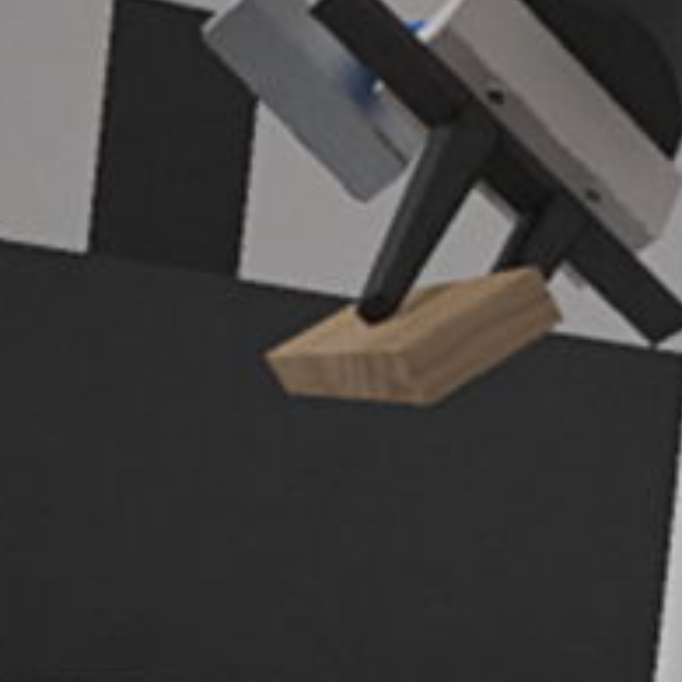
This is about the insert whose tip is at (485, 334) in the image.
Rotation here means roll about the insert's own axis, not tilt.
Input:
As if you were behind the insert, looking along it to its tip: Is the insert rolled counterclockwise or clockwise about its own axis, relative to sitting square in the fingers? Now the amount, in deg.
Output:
19.8° counterclockwise
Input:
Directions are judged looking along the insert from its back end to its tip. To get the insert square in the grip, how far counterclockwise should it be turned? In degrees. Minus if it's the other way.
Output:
-19.8
